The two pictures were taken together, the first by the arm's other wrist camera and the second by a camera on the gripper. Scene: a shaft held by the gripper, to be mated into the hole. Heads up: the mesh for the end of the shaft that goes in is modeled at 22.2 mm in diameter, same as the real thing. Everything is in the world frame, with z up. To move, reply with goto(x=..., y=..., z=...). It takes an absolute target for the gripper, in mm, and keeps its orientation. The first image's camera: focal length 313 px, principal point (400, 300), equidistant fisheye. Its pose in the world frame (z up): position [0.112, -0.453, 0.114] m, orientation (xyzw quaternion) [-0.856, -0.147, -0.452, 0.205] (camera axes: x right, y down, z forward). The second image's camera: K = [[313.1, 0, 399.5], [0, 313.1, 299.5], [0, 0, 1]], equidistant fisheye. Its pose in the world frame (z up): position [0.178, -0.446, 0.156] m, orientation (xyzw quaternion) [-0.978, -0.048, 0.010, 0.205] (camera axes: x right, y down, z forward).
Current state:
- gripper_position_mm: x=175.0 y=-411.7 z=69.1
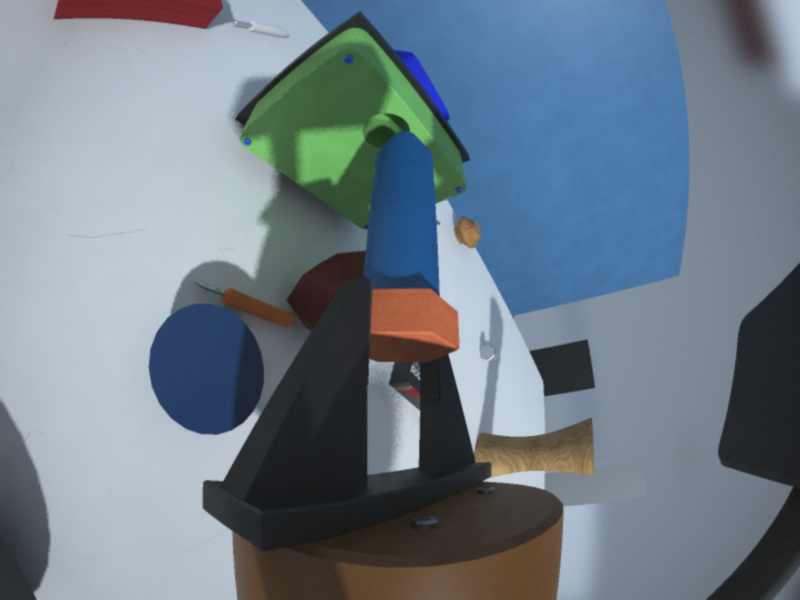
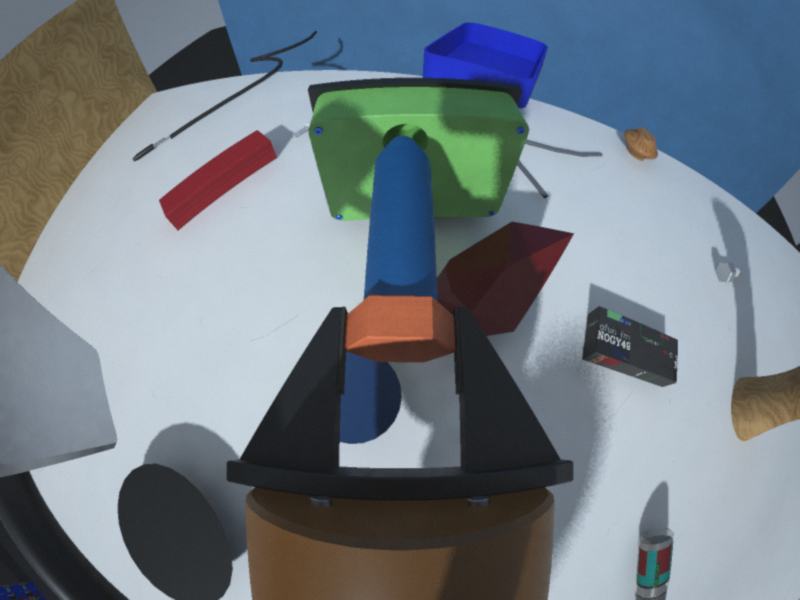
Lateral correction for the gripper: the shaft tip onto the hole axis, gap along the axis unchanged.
goto(x=177.1, y=-411.4, z=57.8)

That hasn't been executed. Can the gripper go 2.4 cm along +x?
goto(x=199.0, y=-411.7, z=69.1)
